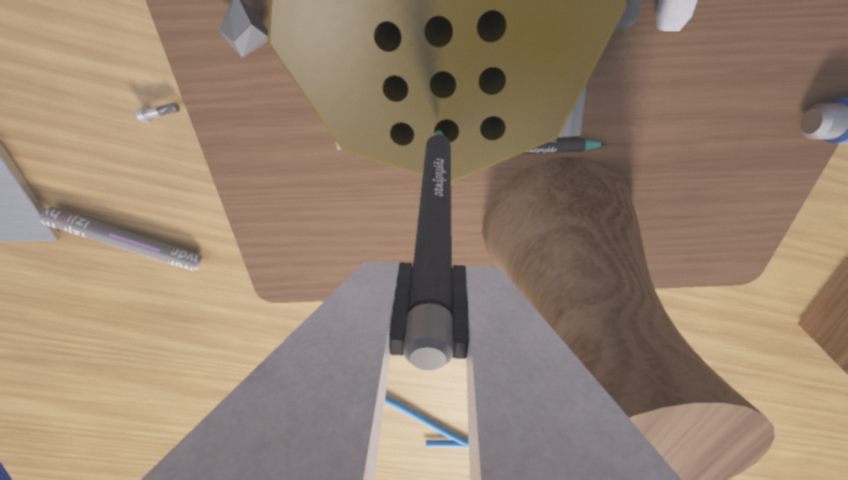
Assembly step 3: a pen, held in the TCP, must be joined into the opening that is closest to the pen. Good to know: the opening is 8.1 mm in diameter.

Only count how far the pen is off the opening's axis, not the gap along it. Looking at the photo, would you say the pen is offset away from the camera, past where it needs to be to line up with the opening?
No
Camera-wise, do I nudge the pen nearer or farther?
farther
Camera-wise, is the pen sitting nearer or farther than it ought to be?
nearer
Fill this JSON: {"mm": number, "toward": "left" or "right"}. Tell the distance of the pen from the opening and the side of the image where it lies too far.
{"mm": 2.4, "toward": "left"}
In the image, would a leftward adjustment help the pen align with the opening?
No
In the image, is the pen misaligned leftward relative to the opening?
Yes
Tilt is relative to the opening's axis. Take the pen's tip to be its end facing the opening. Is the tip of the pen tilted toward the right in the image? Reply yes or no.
no
